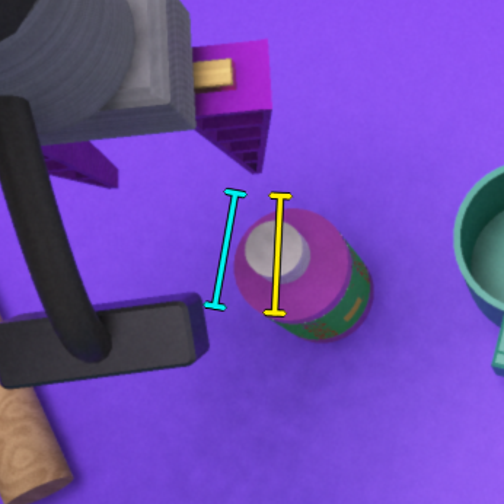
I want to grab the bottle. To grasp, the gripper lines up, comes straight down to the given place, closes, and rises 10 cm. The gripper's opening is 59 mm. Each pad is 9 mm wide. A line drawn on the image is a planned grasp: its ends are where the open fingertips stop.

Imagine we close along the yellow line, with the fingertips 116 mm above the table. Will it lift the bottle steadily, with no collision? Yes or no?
Yes
